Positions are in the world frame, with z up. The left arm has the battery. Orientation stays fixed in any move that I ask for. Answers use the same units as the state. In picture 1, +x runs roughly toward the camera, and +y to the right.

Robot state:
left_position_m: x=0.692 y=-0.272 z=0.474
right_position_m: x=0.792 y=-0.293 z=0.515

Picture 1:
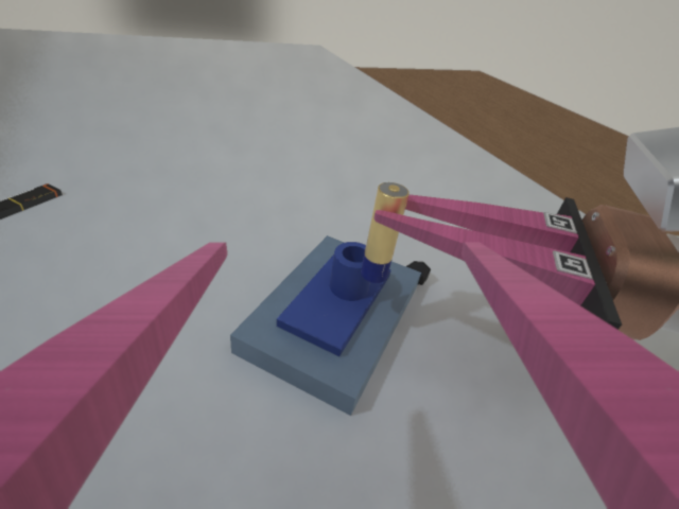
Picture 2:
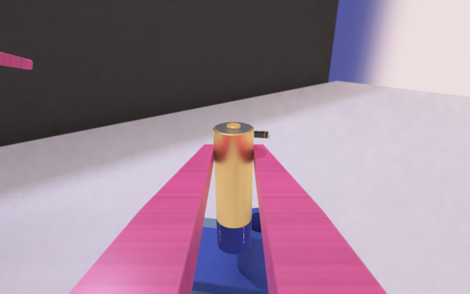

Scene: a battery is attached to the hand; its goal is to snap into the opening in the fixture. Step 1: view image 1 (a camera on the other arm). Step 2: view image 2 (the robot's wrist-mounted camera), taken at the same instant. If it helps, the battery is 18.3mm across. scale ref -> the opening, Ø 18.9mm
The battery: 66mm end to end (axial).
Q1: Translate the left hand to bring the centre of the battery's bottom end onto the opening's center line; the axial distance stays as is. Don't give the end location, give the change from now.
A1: x=-0.020 y=-0.013 z=0.000
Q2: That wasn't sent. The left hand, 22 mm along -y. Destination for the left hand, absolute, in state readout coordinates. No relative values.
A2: x=0.692 y=-0.294 z=0.474
